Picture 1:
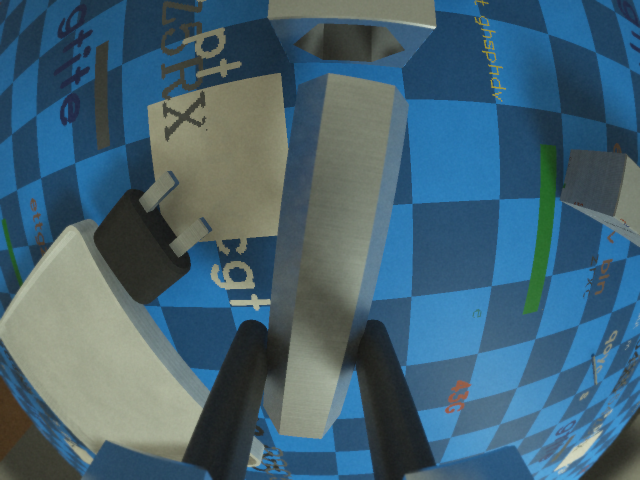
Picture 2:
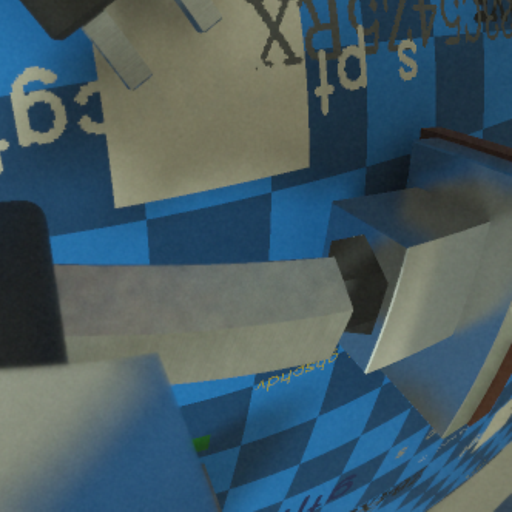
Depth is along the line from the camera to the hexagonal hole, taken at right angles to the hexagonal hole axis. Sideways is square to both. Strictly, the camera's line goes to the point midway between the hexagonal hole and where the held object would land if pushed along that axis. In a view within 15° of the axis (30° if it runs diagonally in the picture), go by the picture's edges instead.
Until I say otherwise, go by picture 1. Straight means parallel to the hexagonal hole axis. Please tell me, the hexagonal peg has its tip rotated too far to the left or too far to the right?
Too far to the right.
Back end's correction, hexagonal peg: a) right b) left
a
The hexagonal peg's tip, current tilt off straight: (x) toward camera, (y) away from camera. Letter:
y
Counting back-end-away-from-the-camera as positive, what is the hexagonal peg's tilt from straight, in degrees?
-3 degrees
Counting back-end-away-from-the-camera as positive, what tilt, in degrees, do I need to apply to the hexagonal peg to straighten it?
3 degrees
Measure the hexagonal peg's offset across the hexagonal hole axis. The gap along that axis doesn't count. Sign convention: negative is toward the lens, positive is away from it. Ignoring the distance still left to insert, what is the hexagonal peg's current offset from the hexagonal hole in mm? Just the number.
-2.8
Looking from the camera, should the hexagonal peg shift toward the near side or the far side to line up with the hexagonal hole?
Far side
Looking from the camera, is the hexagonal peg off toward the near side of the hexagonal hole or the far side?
Near side
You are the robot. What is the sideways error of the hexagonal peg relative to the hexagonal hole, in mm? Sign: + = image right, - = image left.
+1.5 mm
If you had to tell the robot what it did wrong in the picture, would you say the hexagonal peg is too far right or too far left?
I'd say it's too far right.
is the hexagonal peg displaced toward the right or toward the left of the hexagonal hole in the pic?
toward the right
